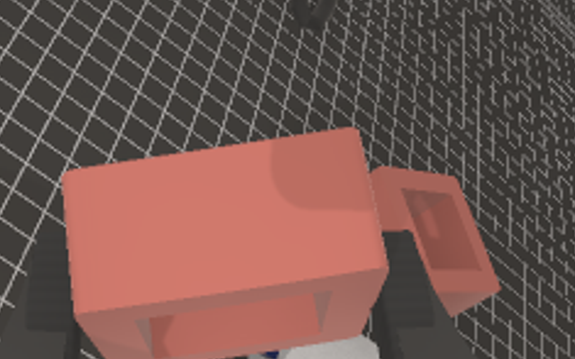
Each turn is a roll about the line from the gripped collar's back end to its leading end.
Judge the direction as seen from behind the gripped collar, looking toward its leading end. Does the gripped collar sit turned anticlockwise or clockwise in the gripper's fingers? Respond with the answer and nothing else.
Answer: anticlockwise
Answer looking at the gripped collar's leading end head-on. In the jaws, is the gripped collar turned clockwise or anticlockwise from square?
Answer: clockwise
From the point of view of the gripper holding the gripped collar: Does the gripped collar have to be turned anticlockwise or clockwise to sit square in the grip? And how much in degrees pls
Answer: clockwise, 5 degrees
